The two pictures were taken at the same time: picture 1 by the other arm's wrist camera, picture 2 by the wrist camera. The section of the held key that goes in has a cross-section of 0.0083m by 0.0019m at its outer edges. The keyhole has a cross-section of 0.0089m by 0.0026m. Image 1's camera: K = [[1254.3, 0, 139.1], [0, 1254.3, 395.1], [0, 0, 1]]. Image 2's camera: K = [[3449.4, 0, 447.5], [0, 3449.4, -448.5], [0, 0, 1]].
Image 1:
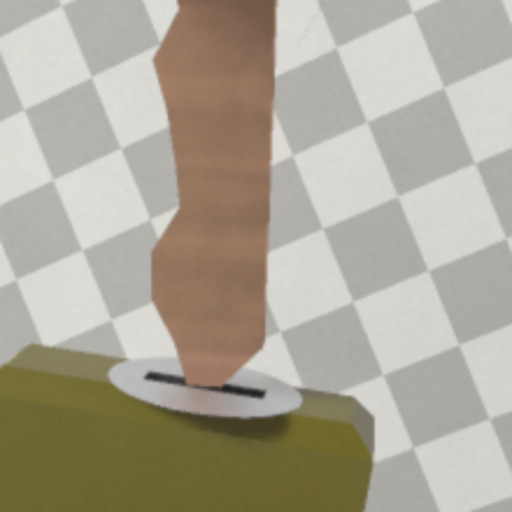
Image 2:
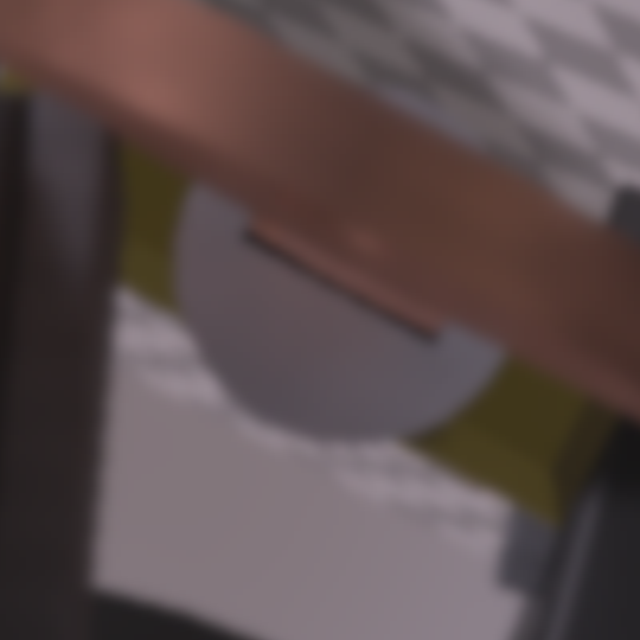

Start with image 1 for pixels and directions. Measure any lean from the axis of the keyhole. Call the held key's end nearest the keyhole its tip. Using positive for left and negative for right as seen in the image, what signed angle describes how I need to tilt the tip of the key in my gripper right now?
6°
